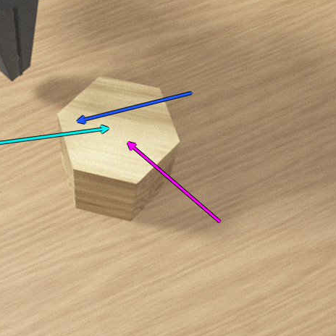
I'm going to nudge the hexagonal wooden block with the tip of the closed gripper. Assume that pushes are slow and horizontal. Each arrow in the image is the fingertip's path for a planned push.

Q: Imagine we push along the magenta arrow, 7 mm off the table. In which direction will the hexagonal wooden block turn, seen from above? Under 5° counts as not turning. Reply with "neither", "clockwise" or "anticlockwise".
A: anticlockwise
